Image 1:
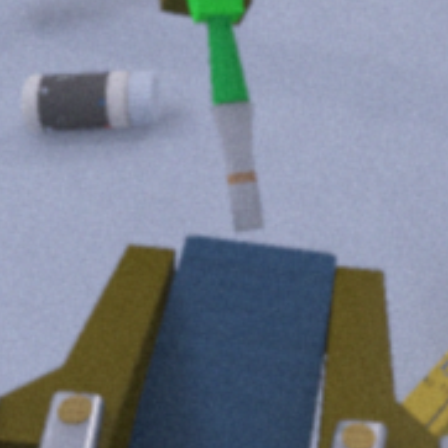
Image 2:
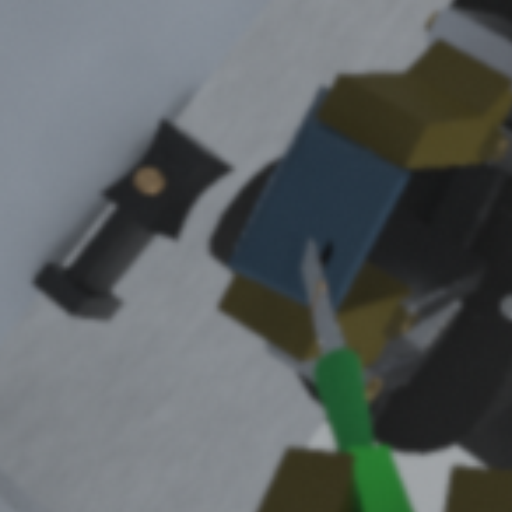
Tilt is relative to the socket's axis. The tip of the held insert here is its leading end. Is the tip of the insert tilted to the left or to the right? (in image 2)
The tip is tilted to the left.
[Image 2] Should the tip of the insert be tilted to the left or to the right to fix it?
The tip should be tilted to the right.
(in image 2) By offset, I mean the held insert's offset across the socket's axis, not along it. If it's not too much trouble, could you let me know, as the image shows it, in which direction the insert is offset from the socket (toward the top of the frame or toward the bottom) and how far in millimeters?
Toward the top of the frame, 2.5 mm
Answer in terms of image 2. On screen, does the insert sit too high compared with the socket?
Yes
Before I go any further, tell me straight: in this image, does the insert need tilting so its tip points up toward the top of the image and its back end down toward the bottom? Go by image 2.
No
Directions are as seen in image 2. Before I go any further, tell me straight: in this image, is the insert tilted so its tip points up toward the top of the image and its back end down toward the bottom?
Yes
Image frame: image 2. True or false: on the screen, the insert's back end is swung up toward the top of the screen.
False
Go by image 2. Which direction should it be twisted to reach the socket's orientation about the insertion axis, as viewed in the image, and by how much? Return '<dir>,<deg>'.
clockwise,18
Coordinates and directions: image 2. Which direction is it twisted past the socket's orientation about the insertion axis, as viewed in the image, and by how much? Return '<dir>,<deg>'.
counterclockwise,18
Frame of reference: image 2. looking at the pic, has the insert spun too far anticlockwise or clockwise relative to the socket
anticlockwise
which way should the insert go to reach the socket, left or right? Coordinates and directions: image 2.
right
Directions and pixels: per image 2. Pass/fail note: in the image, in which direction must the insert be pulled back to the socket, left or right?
Right
